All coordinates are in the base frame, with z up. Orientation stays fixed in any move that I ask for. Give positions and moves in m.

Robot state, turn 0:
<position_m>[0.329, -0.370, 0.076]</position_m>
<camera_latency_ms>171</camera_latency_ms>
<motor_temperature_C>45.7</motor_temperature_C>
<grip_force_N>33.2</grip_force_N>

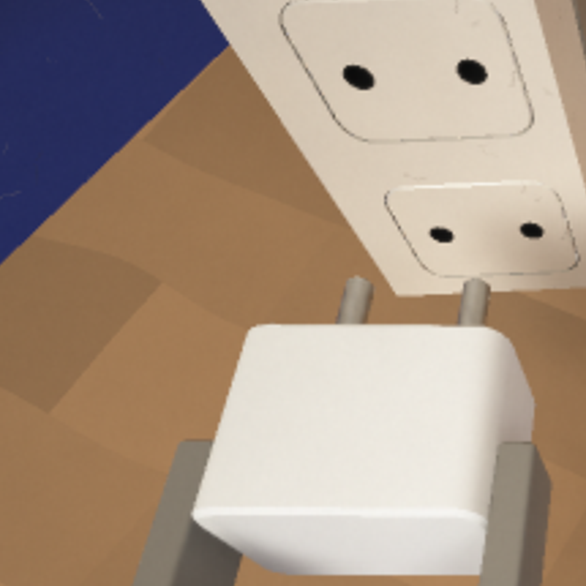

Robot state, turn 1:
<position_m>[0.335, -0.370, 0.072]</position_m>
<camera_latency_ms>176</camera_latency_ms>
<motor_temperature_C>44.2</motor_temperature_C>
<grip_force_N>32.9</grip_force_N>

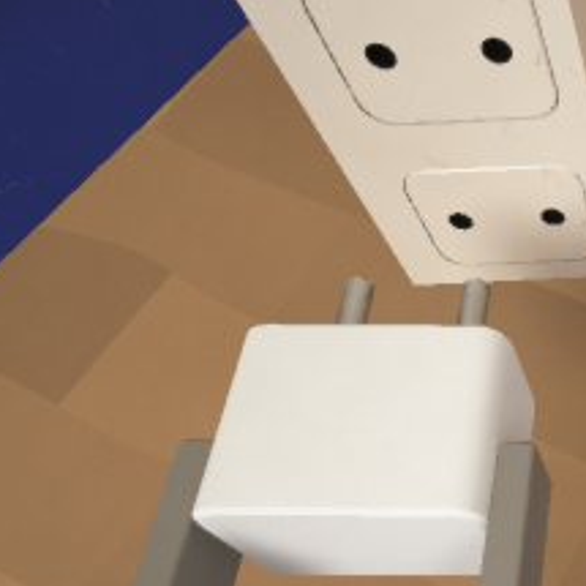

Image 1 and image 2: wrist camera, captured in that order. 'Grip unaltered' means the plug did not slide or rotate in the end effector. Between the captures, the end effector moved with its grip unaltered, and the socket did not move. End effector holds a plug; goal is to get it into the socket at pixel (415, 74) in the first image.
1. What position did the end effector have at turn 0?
[0.329, -0.370, 0.076]
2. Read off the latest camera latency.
176 ms
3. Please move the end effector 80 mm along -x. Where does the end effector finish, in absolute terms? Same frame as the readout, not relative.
[0.255, -0.370, 0.072]
